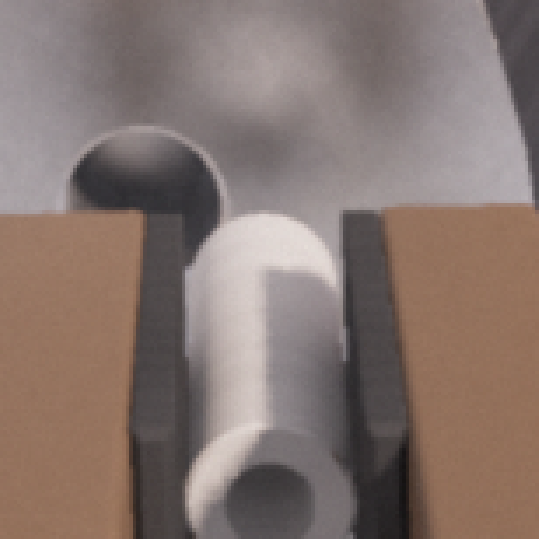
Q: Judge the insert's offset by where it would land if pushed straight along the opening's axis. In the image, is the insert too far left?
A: No
